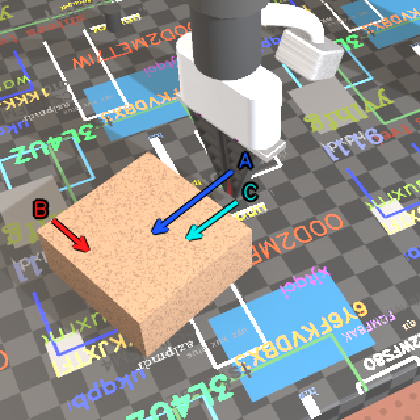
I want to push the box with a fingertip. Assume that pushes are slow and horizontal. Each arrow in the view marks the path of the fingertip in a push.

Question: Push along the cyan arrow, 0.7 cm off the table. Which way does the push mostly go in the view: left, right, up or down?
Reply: left

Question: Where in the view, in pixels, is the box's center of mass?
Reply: (147, 249)

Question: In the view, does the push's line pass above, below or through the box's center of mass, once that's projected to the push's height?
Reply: Through it

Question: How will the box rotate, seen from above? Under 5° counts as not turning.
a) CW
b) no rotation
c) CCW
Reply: b
